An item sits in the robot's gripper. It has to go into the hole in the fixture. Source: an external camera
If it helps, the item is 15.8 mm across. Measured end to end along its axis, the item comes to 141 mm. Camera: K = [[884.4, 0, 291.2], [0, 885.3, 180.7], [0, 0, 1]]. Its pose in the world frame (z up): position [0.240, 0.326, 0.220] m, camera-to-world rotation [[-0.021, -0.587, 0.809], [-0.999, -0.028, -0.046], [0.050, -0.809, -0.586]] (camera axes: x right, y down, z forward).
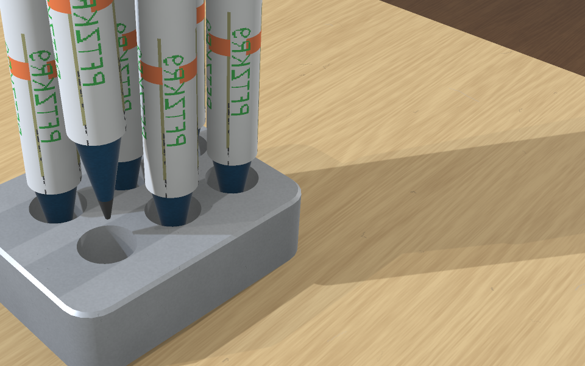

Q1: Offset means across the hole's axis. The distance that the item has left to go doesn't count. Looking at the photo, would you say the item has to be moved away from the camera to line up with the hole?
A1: No
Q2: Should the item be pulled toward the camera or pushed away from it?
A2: pulled
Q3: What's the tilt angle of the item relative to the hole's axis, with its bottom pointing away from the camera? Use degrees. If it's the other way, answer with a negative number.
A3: 1.5
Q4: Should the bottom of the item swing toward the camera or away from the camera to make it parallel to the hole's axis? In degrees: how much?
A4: toward, 1.5 deg
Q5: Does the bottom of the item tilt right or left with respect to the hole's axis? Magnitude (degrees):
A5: right, 1.5 deg
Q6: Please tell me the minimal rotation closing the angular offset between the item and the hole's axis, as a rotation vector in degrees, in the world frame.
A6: [1, 2, 0]
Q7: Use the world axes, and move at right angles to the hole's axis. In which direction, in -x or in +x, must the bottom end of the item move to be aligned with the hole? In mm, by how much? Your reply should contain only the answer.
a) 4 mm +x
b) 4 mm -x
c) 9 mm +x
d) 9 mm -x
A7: b
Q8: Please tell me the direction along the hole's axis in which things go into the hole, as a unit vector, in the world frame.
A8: [0.00, 0.00, -1.00]
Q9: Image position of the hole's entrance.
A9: [107, 244]
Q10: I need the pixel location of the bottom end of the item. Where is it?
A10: [107, 217]
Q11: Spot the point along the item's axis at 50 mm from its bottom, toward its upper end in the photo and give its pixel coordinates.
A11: [88, 65]
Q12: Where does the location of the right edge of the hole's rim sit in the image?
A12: [137, 241]
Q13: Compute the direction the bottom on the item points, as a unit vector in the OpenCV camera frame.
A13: [-0.03, 0.79, 0.61]
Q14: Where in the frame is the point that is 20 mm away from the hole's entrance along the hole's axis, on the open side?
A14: [102, 188]
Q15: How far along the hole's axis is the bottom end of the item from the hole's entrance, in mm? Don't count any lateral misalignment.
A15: 7 mm
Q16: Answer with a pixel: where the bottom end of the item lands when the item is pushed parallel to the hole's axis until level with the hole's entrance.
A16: [109, 235]
